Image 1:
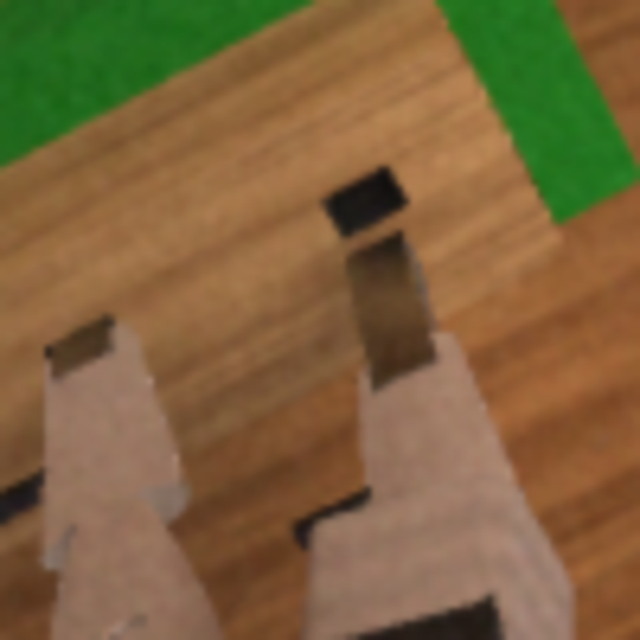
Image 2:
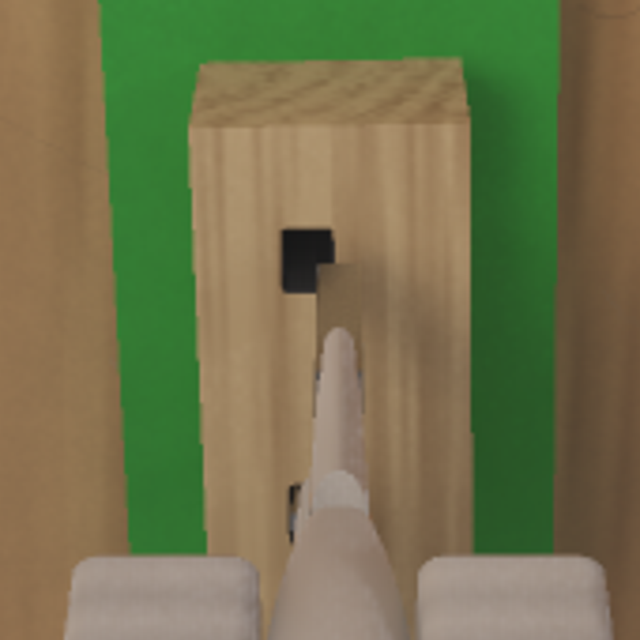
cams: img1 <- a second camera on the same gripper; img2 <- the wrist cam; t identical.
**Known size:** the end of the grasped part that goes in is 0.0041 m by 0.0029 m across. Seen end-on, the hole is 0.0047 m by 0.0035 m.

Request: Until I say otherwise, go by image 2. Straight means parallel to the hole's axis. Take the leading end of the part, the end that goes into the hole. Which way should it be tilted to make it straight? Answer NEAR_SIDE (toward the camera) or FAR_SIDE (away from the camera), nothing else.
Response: FAR_SIDE
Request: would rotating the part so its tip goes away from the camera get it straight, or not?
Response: yes
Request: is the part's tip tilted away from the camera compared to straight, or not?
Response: no
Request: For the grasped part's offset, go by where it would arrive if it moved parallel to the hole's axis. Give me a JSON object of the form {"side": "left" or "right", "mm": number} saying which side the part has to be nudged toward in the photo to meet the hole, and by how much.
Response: {"side": "left", "mm": 2}
